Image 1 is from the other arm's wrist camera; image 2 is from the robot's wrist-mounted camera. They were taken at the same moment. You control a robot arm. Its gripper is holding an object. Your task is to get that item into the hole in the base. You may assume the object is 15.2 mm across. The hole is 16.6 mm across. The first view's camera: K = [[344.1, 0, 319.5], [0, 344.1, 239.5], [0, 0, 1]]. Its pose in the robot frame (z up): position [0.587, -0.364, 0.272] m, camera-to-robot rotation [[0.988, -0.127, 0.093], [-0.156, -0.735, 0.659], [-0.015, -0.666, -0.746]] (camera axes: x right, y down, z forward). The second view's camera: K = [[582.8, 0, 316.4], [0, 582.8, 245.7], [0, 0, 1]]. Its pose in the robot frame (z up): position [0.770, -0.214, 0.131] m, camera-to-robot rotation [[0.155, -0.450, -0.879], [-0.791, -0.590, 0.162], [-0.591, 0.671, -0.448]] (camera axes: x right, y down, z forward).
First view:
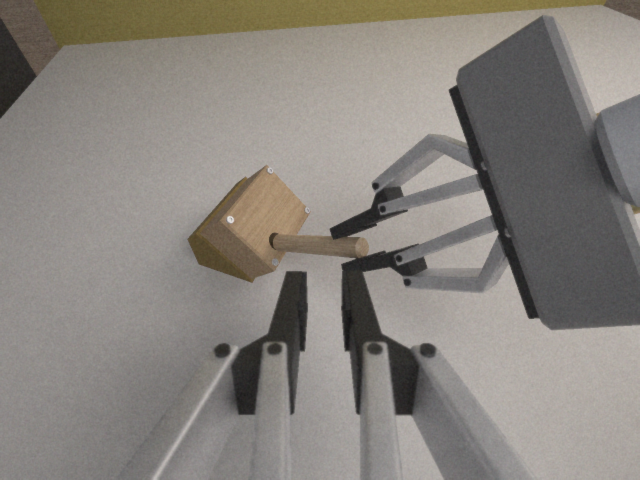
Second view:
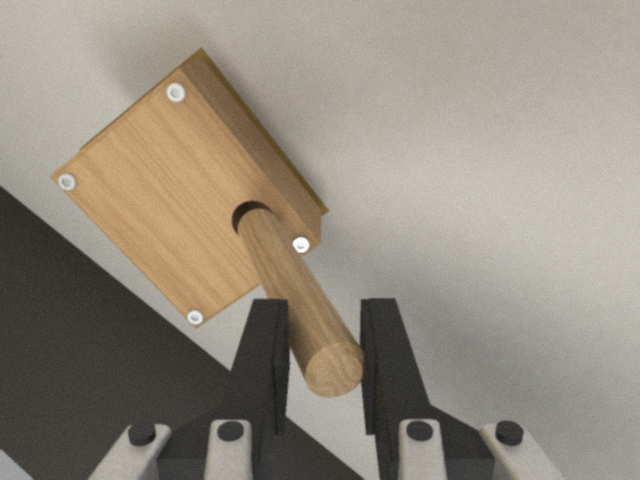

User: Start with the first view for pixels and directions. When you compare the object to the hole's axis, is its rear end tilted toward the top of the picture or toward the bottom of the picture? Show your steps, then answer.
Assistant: Tip at (278, 242)
50 mm back along its center line: (318, 245)
If it were straight, that would be at (314, 226)
The difference has a component of 18.3 px toward the bottom of the picture
At about 1.26 px/mm, that's 18.3 / 1.26 = 14.5 mm
Its rear end leans asin(14.5 / 50) = 17° that way, so its tip points toward the top of the picture
Answer: Down
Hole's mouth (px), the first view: (276, 241)
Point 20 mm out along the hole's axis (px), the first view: (289, 235)
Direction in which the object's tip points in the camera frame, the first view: [-0.72, -0.04, 0.70]
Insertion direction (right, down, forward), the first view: [-0.67, 0.26, 0.70]
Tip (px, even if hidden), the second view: (257, 226)
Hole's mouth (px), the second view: (253, 221)
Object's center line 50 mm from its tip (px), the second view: (290, 286)
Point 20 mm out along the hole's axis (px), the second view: (247, 242)
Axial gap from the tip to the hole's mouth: 3.0 mm
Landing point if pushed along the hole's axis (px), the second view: (258, 223)
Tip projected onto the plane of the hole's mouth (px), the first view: (276, 243)
